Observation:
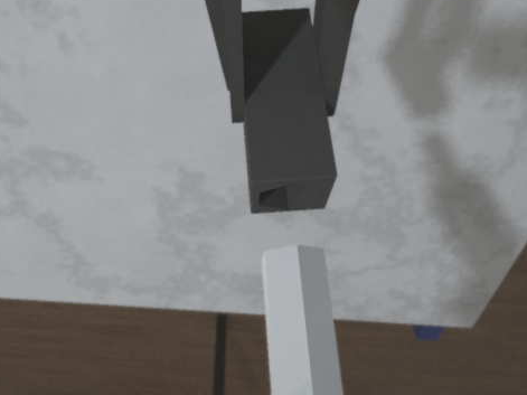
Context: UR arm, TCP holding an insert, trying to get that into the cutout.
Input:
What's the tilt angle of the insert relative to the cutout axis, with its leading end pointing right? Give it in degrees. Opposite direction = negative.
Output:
+1
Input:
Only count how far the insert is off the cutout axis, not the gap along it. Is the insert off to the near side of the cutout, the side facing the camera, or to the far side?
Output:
far
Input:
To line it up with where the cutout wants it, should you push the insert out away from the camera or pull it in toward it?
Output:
Pull in
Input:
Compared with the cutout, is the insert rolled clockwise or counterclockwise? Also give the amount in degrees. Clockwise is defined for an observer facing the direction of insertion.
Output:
Clockwise, 4°
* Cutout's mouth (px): (291, 197)
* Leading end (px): (292, 254)
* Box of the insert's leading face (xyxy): [261, 245, 323, 262]
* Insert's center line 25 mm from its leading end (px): (304, 372)
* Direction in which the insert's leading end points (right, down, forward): [-0.06, -0.88, 0.47]
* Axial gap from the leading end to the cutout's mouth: 9 mm
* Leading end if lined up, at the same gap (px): (296, 237)
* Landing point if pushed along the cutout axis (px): (287, 216)
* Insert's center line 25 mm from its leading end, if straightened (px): (305, 372)
